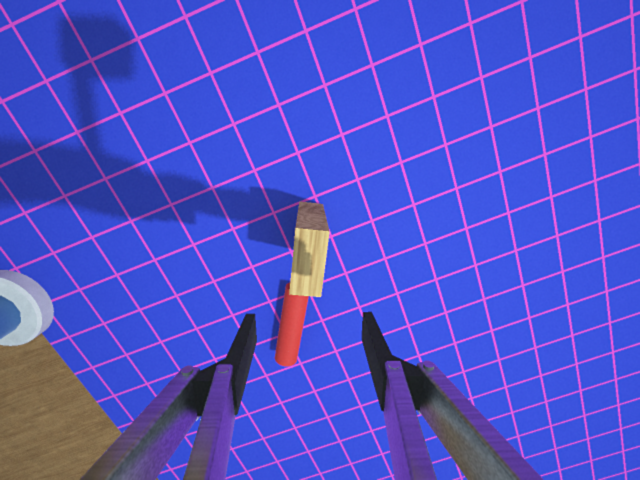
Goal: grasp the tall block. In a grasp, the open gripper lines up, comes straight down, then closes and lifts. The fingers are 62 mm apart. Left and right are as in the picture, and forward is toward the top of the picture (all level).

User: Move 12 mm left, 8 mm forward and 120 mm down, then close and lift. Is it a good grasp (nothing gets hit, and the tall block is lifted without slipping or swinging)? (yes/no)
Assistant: yes

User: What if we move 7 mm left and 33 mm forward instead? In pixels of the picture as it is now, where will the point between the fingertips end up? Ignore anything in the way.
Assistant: (296, 274)

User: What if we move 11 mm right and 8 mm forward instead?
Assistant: (328, 314)

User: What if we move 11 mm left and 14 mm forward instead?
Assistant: (289, 305)
